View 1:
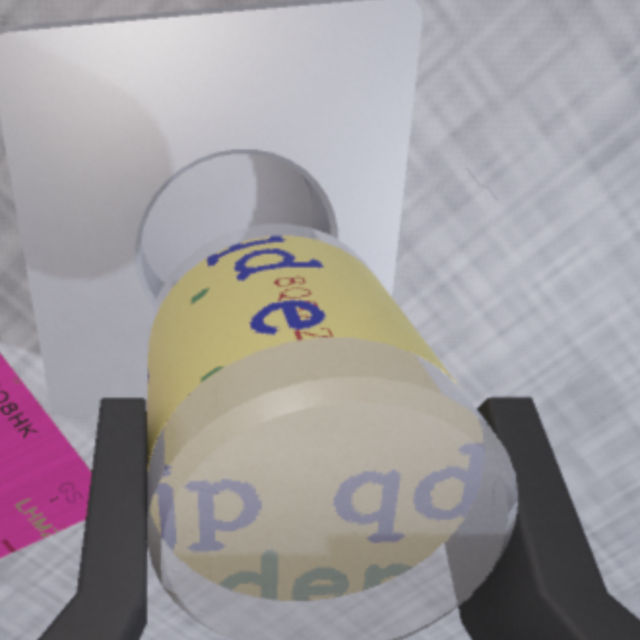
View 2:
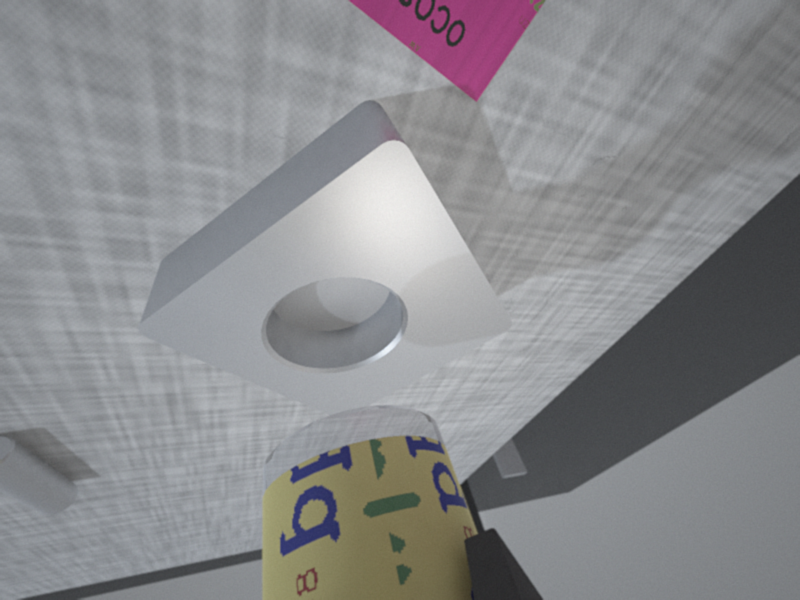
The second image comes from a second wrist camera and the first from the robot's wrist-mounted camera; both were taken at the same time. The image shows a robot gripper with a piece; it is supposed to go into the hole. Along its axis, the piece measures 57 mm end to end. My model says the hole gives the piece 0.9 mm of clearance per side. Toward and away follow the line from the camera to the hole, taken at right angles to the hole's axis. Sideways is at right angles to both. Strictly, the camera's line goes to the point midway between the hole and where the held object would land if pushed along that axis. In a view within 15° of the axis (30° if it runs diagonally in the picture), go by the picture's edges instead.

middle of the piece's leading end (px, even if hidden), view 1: x=264, y=334
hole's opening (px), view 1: x=236, y=253
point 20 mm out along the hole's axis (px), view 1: x=248, y=284
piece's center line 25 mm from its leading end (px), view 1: x=286, y=403
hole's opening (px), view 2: x=338, y=331
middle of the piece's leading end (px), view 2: x=354, y=447
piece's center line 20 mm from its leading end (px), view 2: x=370, y=533
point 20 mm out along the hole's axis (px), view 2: x=346, y=381
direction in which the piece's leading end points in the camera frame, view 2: [-0.26, -0.69, 0.68]
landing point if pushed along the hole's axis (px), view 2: x=336, y=329
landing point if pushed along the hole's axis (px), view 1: x=236, y=258
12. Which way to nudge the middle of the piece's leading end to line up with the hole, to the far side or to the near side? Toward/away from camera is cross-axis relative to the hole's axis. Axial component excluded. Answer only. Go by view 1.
near side
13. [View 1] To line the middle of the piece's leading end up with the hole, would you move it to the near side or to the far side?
near side
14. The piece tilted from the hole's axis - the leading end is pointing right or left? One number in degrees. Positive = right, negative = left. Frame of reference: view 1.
1
